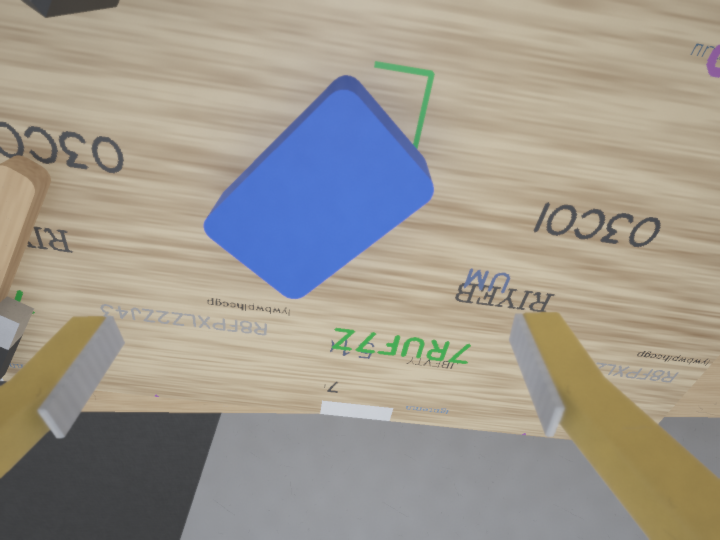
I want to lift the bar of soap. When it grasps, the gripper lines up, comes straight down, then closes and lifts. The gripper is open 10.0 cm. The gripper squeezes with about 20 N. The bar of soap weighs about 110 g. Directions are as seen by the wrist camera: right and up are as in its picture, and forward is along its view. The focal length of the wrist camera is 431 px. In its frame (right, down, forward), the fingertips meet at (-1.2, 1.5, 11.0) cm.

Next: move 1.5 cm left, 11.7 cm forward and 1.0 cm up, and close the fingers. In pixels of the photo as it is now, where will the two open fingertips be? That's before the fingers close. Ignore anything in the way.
(214, 279) and (403, 277)

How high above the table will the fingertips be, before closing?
0.6 cm

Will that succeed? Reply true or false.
false

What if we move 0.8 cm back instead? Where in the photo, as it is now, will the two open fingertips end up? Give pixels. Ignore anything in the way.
(102, 333) and (522, 330)
